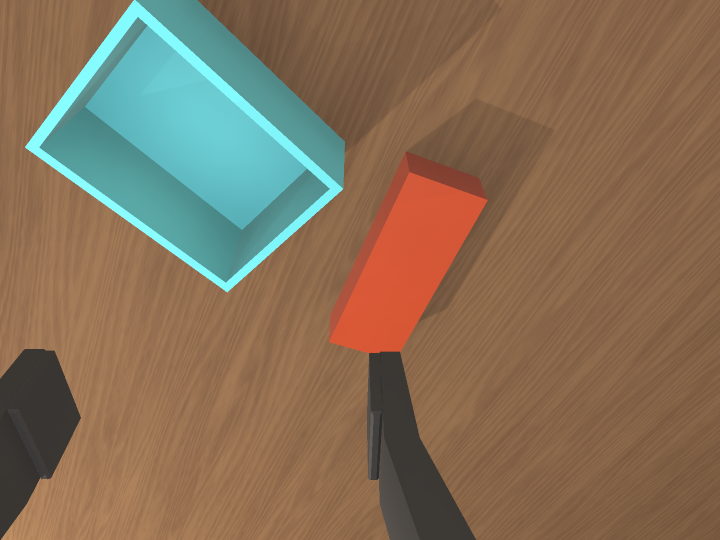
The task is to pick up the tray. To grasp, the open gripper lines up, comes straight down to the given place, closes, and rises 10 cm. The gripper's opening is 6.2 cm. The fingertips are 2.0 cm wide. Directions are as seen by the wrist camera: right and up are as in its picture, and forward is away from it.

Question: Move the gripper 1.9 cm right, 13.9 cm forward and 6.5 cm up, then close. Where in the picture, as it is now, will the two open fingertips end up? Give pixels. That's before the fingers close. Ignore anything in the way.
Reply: (269, 178) and (406, 180)

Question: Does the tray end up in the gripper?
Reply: Yes

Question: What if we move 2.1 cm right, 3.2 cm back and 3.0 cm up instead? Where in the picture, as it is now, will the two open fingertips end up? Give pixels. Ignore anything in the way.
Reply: (99, 230) and (504, 234)

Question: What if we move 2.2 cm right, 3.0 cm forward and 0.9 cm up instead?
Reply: (212, 326) and (451, 328)
